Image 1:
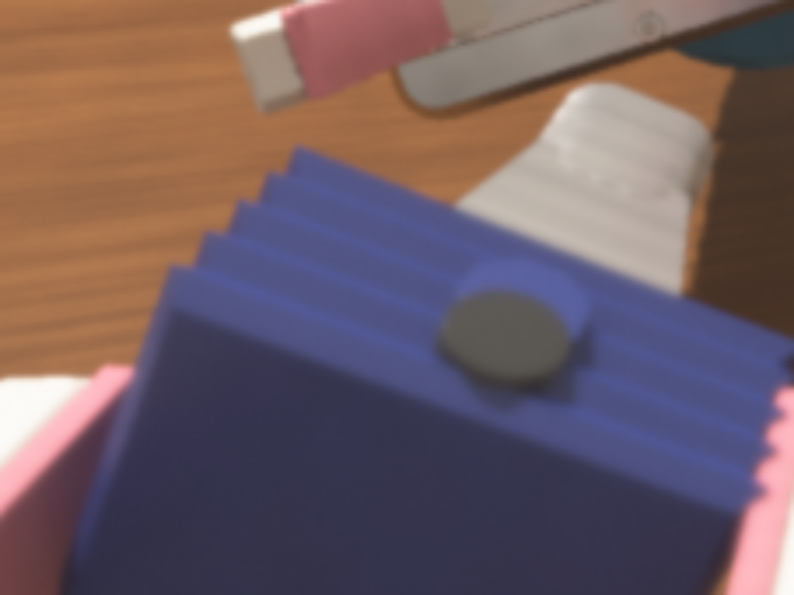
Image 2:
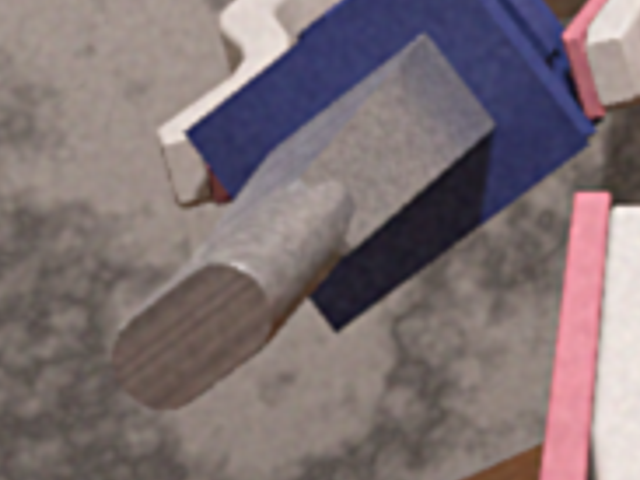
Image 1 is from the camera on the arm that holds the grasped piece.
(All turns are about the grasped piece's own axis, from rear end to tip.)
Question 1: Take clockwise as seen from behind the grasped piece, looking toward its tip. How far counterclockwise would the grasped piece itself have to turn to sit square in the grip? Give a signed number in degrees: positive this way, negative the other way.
22.9
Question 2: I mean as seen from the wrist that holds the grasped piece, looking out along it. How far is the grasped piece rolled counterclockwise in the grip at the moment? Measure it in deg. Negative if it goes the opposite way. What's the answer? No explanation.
-22.9
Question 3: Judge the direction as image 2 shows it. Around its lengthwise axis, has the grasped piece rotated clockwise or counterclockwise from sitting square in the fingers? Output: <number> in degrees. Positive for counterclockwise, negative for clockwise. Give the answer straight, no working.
22.9
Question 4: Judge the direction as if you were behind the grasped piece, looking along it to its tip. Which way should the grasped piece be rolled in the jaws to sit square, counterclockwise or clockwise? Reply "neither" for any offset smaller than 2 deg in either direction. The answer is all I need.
counterclockwise
